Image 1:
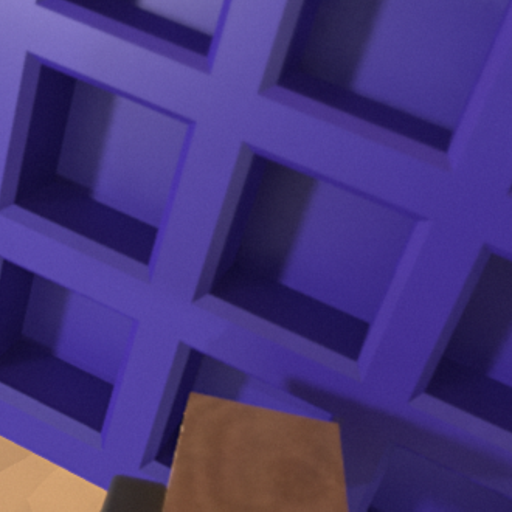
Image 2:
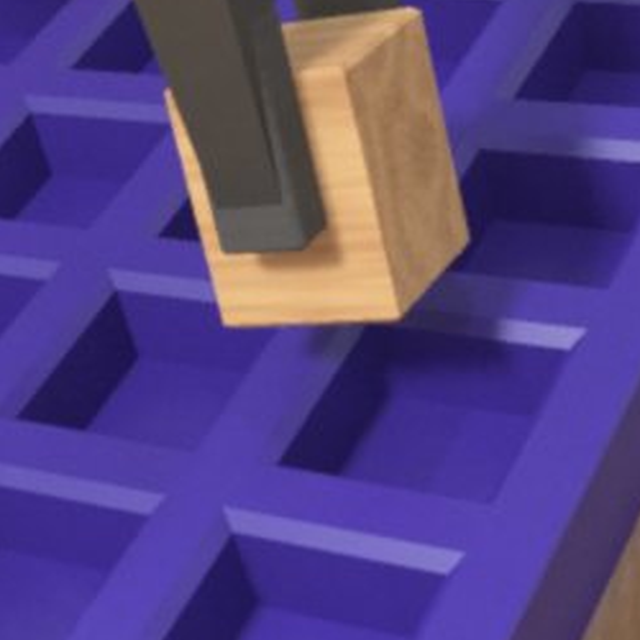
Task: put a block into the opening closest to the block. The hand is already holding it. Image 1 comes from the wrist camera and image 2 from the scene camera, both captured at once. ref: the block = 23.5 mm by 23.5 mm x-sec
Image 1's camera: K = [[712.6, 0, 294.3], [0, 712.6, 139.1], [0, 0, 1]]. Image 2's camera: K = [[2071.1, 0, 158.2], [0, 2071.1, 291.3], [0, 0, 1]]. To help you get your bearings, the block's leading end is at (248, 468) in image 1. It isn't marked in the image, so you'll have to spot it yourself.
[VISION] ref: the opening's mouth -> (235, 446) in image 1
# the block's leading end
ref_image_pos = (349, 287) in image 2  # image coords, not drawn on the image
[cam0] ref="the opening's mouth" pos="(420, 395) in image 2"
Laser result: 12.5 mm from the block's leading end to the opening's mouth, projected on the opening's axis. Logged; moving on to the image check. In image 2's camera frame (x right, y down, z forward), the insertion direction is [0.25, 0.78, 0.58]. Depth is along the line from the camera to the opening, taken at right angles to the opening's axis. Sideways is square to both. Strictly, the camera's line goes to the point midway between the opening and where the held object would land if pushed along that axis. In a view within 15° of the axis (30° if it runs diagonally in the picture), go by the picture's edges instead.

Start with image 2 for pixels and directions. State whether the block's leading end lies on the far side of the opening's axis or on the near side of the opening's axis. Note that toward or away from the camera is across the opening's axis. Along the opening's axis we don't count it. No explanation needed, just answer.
far side

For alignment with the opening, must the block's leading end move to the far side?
no

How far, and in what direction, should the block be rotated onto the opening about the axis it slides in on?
4.9 degrees clockwise

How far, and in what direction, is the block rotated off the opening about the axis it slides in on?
4.9 degrees counterclockwise

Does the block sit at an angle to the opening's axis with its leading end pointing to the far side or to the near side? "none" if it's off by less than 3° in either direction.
near side

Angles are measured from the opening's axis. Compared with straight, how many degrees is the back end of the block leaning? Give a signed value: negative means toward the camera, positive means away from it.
+16.6°
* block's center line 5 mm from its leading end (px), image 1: (246, 491)
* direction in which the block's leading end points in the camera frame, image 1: [-0.01, -0.23, 0.97]
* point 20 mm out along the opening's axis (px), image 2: (389, 269)
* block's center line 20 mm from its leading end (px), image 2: (313, 136)
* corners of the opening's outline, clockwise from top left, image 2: (364, 311), (566, 337), (483, 490), (272, 453)
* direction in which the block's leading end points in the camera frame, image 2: [0.25, 0.91, 0.32]
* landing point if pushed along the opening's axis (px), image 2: (369, 363)
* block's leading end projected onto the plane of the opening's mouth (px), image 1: (271, 419)

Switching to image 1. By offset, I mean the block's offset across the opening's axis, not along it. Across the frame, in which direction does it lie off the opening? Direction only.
right

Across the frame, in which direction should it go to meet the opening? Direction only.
left
